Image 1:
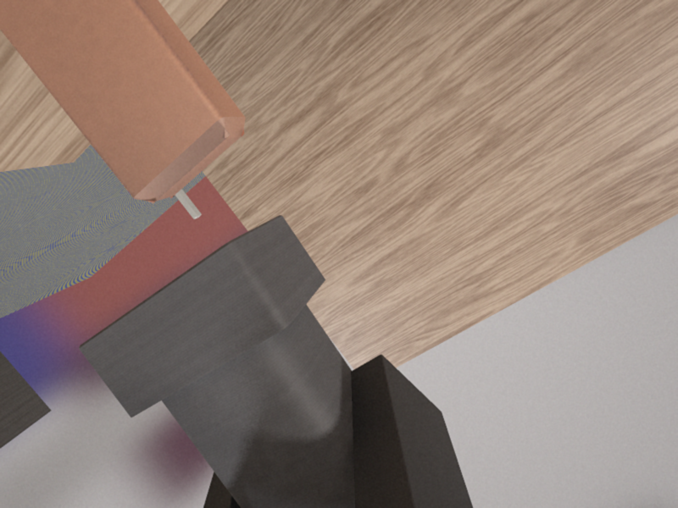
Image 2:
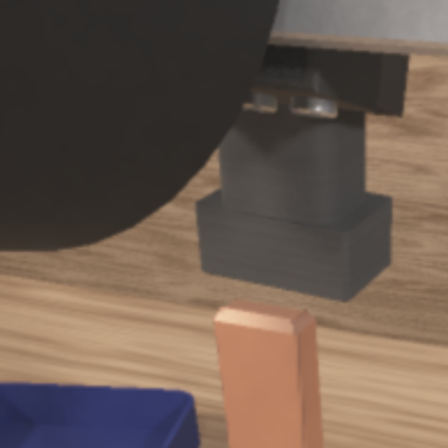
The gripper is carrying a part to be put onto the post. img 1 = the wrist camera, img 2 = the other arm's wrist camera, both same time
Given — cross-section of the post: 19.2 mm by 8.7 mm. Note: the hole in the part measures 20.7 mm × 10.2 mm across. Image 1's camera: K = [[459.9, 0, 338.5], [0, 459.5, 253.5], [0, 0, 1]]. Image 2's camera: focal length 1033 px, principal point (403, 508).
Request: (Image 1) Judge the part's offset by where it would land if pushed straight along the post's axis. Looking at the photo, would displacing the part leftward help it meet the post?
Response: No
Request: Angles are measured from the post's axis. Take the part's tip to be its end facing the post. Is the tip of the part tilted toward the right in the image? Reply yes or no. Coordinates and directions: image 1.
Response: yes
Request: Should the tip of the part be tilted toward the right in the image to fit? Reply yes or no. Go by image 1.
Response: no
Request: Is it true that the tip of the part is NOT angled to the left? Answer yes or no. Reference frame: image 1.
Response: yes
